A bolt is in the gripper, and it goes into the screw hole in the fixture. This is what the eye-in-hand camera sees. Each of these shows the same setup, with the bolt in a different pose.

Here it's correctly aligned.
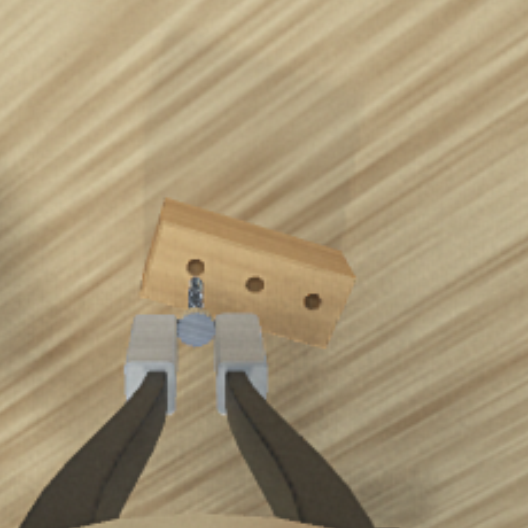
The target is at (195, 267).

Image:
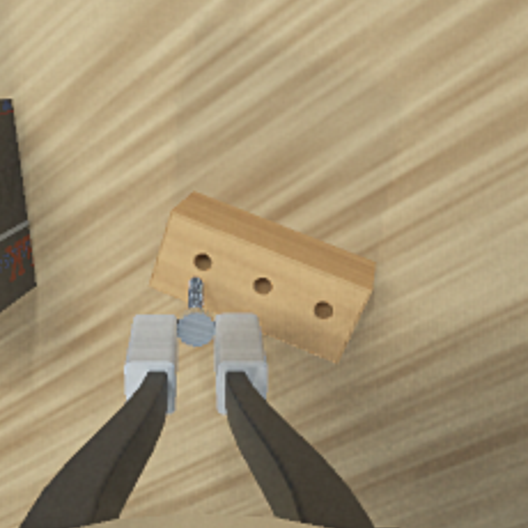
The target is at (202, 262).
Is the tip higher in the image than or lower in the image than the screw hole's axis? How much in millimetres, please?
lower, 2.5 mm
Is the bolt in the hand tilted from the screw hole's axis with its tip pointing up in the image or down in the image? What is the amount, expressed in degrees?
up, 1.3 deg
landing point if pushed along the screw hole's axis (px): (203, 273)

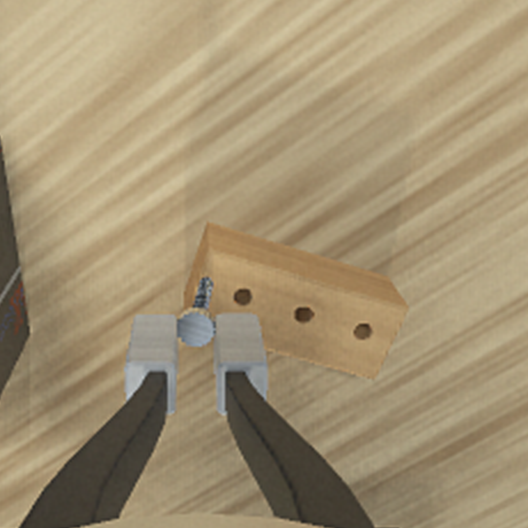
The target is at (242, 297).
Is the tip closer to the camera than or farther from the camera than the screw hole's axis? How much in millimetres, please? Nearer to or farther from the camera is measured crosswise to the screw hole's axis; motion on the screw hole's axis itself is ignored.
closer, 4.3 mm
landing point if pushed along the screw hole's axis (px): (206, 282)

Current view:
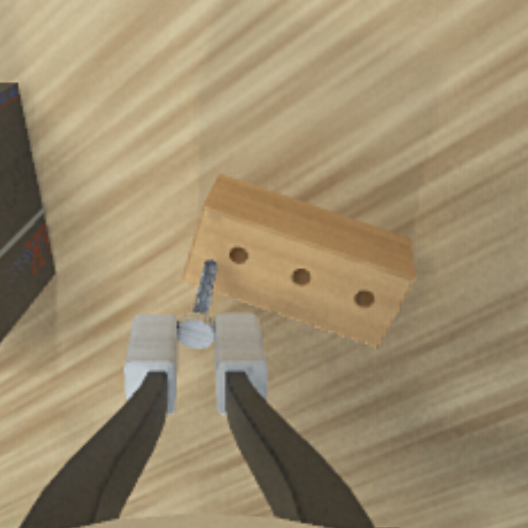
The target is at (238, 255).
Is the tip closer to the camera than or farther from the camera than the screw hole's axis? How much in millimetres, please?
farther, 1.8 mm
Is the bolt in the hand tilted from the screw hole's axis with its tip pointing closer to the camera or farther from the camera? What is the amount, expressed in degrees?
closer, 5.0 deg
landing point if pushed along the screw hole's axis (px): (214, 254)

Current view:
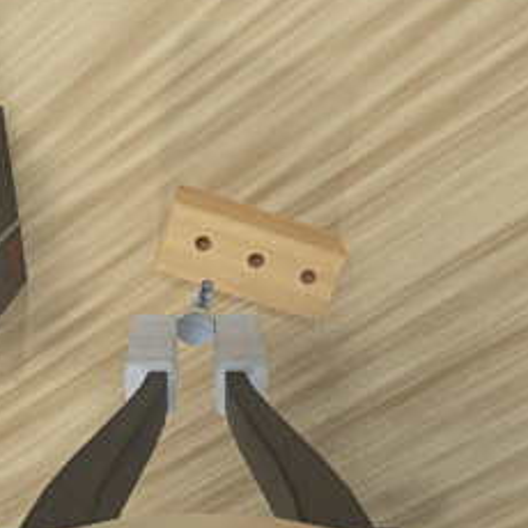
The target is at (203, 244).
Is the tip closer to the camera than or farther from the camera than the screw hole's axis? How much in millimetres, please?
closer, 0.4 mm
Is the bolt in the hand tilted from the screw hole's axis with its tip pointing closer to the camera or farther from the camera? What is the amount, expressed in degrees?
farther, 0.6 deg
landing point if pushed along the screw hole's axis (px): (211, 243)

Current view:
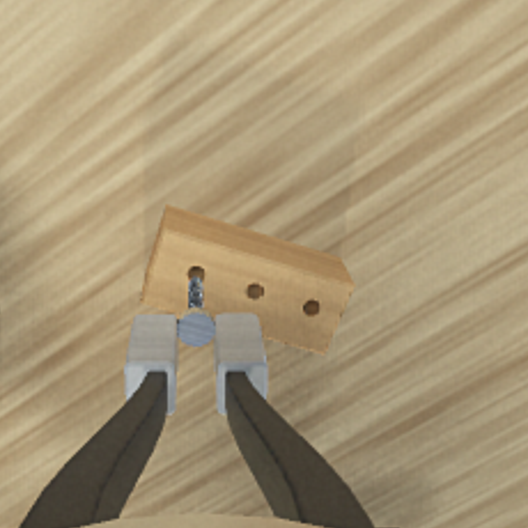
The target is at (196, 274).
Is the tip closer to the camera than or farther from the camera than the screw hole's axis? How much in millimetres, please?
closer, 2.1 mm
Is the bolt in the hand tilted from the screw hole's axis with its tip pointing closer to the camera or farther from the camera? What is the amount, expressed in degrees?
0.0 deg
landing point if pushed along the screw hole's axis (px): (195, 266)

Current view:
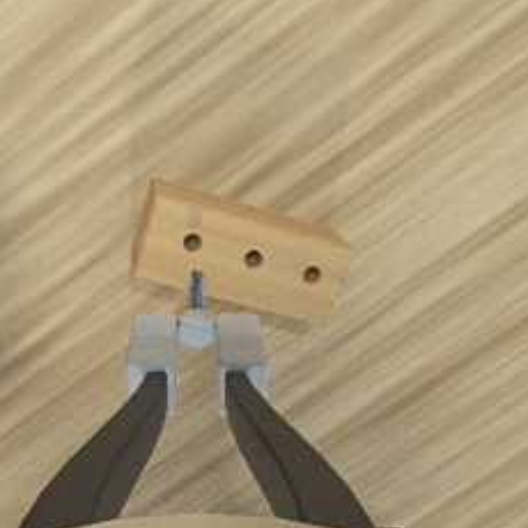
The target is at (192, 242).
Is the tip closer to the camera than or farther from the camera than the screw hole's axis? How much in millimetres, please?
farther, 5.5 mm
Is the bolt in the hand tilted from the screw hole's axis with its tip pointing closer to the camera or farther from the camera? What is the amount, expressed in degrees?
closer, 5.9 deg
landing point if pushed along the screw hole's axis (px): (194, 268)

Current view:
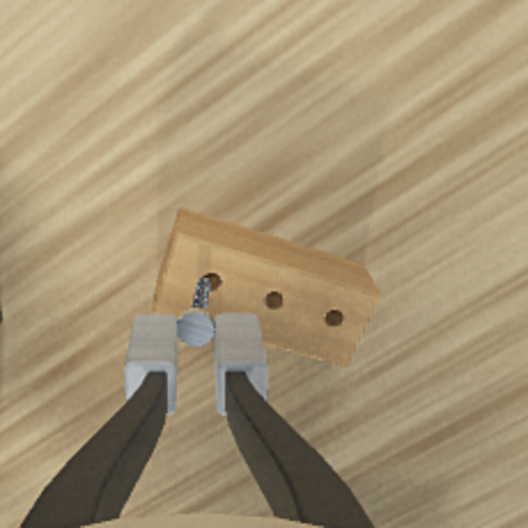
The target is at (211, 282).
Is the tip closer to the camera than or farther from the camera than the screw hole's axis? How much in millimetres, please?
farther, 0.1 mm
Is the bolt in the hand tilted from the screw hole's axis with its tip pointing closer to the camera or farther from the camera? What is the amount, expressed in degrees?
farther, 0.2 deg
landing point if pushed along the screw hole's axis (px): (203, 282)
